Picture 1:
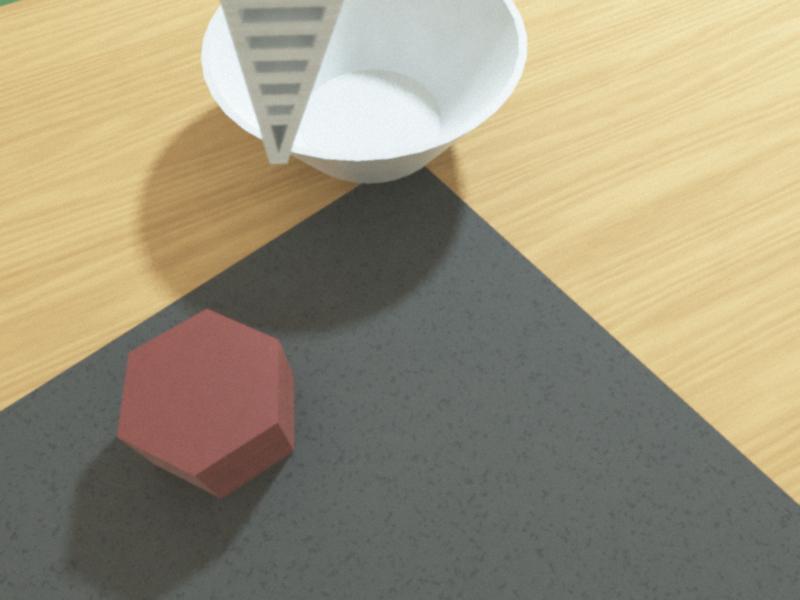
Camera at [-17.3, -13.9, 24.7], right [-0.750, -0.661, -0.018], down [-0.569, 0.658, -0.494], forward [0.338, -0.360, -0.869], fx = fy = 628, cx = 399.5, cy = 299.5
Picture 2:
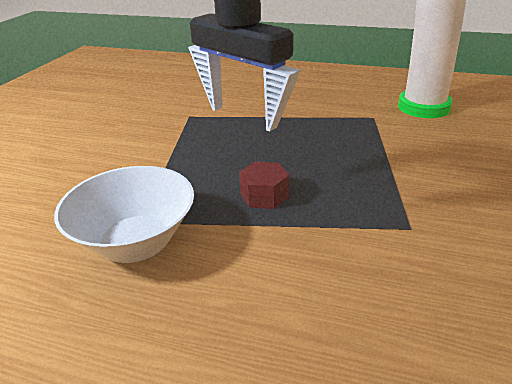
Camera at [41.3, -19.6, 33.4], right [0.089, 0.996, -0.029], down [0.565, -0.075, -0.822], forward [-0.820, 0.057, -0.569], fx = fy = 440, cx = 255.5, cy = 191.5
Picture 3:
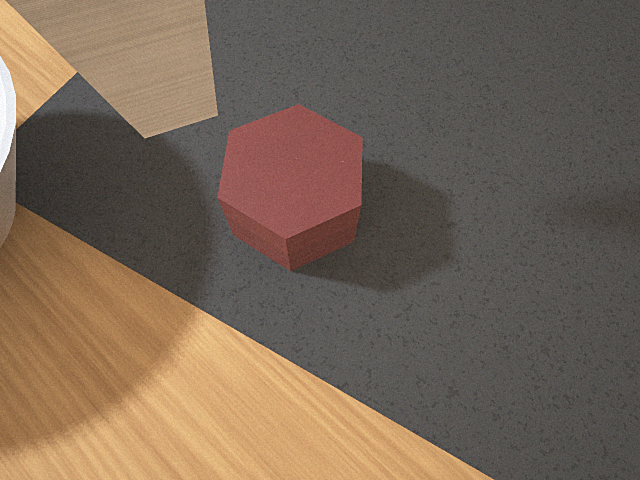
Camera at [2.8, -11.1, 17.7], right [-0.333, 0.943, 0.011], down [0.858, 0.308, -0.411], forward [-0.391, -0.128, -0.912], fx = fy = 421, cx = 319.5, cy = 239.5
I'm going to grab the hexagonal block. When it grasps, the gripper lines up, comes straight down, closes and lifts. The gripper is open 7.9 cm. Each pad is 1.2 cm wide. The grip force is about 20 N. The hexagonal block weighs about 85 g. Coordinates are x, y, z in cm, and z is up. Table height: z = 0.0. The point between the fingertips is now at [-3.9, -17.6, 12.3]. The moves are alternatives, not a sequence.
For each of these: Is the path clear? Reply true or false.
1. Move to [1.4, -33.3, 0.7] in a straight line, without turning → false
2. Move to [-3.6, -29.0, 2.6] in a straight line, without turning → false
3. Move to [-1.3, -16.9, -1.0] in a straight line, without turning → false
